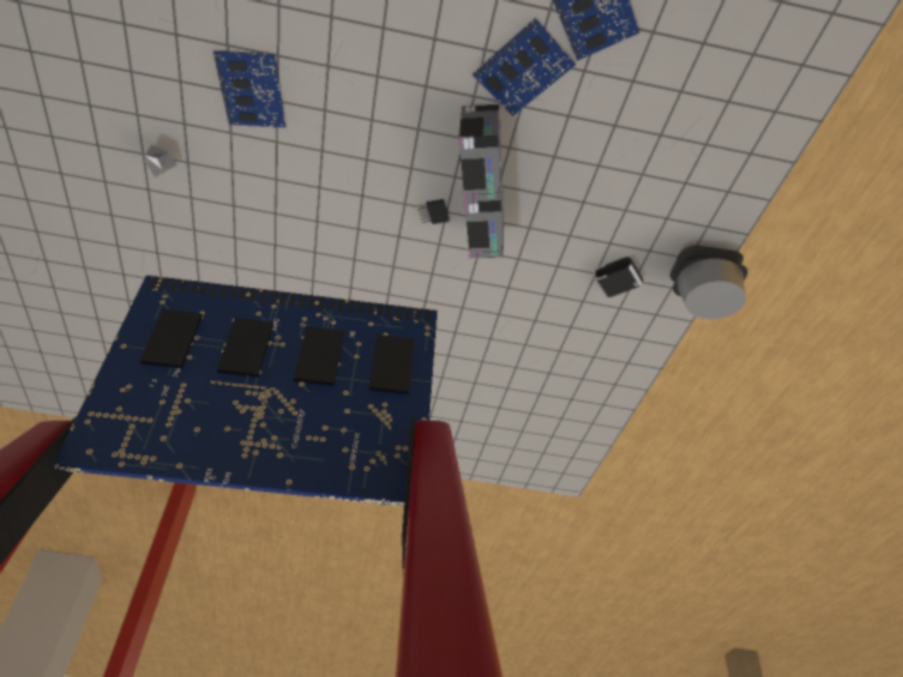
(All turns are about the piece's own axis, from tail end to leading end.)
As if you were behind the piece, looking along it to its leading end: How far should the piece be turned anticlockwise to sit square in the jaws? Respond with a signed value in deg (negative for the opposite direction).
7.0

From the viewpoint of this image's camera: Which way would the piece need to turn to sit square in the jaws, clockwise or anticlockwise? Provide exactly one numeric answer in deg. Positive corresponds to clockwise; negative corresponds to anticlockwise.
-7.0
